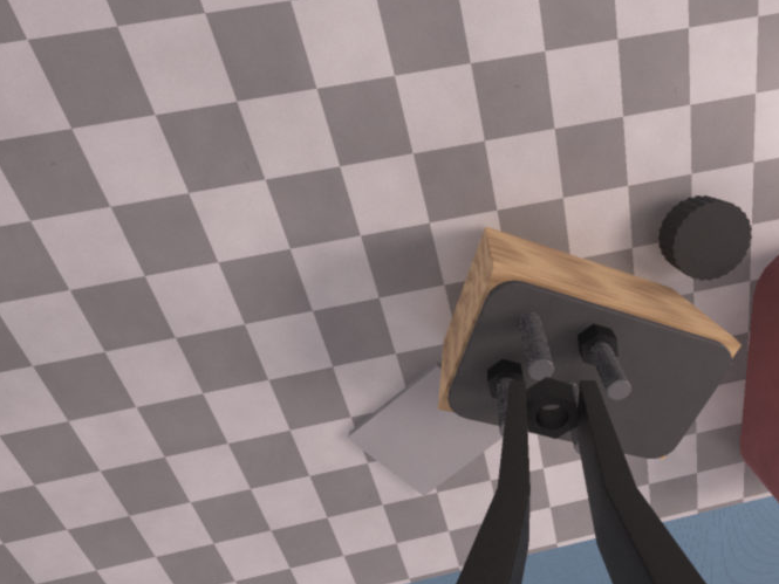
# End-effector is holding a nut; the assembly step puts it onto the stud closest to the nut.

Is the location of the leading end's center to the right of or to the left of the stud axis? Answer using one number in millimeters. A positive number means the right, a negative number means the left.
1
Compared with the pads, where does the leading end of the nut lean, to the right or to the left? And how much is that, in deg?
0°
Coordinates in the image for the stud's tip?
(541, 370)
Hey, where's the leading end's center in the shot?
(549, 397)
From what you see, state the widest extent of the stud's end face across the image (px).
26
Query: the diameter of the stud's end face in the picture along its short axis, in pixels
21
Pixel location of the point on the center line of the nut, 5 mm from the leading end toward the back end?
(551, 412)
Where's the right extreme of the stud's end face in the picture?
(553, 367)
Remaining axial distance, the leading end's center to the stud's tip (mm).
12 mm
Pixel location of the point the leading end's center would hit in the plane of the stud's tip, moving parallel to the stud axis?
(542, 368)
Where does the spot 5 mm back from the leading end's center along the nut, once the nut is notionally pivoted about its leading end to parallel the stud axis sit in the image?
(553, 412)
